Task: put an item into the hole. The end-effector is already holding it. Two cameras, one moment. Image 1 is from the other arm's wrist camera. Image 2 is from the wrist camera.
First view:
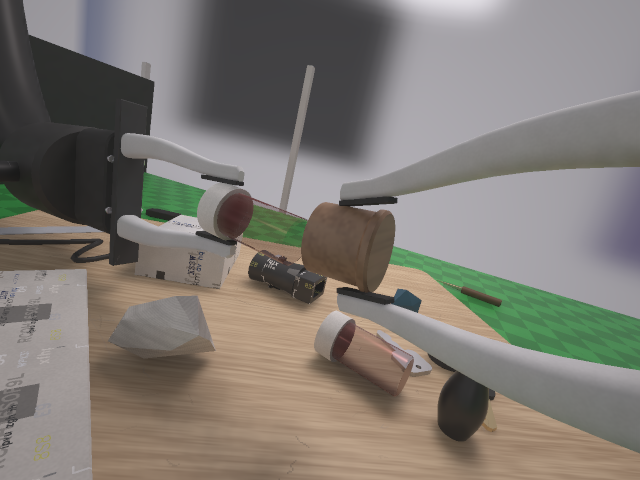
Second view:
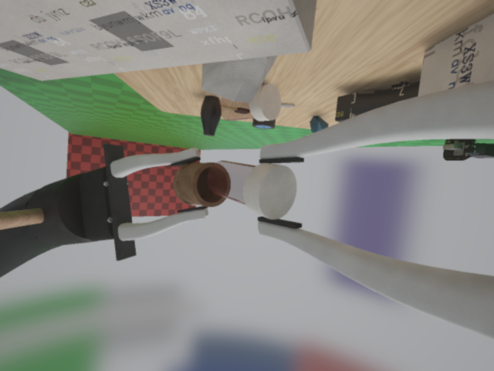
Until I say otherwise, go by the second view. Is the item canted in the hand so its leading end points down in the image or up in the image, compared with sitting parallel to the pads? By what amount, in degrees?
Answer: 8° up

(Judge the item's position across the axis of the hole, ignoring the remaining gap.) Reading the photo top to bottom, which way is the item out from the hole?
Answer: Toward the top

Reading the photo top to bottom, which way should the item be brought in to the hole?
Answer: Toward the bottom
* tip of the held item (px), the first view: [298, 242]
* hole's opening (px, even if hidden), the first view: [320, 237]
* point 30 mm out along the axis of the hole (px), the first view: [269, 224]
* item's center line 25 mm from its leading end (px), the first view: [259, 225]
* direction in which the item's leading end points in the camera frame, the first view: [0.84, 0.35, -0.42]
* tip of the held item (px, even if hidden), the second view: [221, 177]
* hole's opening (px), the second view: [212, 184]
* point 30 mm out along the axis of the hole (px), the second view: [237, 186]
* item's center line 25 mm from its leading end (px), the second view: [243, 183]
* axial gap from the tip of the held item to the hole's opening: 11.6 mm
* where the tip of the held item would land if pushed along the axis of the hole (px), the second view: [212, 177]
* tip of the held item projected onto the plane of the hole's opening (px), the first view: [318, 248]

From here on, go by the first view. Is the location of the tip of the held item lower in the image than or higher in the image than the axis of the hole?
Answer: lower

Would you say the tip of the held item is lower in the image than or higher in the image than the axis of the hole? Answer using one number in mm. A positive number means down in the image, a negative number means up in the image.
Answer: 5.3
